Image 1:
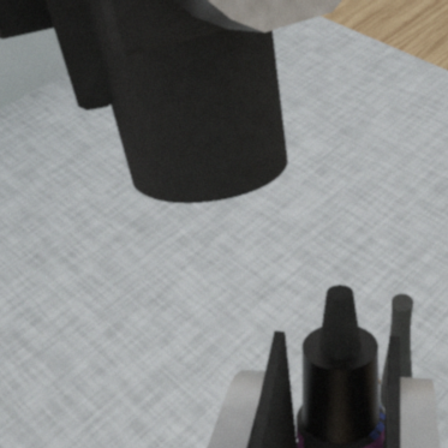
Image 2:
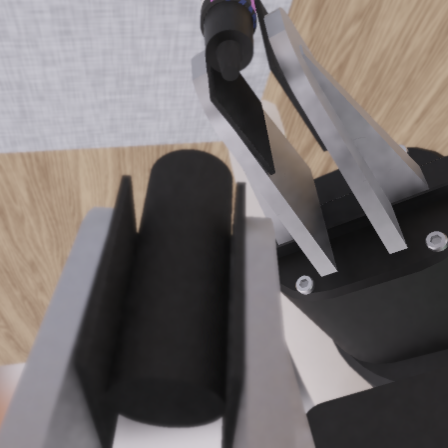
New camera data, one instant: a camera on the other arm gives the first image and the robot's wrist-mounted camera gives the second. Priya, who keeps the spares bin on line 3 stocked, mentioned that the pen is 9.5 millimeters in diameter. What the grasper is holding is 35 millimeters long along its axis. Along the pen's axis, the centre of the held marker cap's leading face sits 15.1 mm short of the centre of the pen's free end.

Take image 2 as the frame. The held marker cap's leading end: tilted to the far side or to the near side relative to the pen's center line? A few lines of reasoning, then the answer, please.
If it were straight, the held marker cap would be seen about 42° from end-on
It's seen about 45° from end-on
Its rear end leans 45 - 42 = 3° to the far side, so its leading end points to the near side
So: near side

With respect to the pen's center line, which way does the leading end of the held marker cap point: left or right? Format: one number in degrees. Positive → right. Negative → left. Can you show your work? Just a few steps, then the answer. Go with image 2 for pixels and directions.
Leading end at (191, 179)
30 mm back along its center line: (170, 361)
If it were straight, that would be at (181, 357)
The difference has a component of 12.1 px left
At about 8.75 px/mm, that's 12.1 / 8.75 = 1.4 mm
Its rear end leans asin(1.4 / 30) = 3° that way, so its leading end points right
So: 3

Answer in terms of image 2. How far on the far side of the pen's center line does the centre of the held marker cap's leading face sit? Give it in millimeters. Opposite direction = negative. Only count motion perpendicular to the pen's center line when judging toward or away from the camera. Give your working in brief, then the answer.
Image 2: leading end at (191, 179), pen at (230, 73)
Image 1: leading end at (211, 171), pen at (339, 292)
Let g be the gap along the axis, d the offset away from image 2's camera, and s the offset to the right in image 2
s ≈ -6.1 mm
In image 2 it looks 15.9 mm out along the axis: 0.51 g + 0.86 d + 0.06 s = 15.9
In image 1 it looks 10.3 mm out along the axis: 0.84 g - 0.43 d - 0.32 s = 10.3
Solving: g = 15.1 mm, d = 10.0 mm
So: 10.0
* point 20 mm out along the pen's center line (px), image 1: (338, 97)
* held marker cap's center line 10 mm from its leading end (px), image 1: (187, 45)
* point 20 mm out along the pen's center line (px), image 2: (233, 149)
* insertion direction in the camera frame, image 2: [0.03, -0.67, 0.74]
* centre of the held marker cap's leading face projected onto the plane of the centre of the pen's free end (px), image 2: (194, 122)
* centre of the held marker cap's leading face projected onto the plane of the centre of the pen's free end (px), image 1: (231, 316)

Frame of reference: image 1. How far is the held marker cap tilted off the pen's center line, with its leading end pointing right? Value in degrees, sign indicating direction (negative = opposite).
3
